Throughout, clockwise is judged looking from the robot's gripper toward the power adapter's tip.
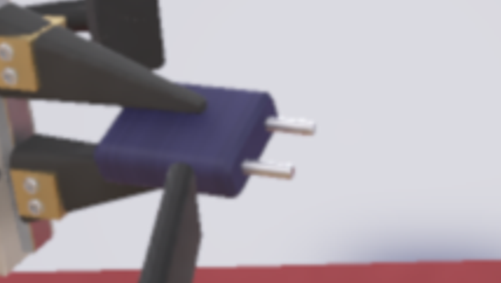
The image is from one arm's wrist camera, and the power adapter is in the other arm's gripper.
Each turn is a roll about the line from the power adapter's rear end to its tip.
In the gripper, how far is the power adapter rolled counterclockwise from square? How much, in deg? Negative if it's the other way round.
-18
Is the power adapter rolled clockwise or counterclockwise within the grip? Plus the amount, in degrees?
clockwise, 18°
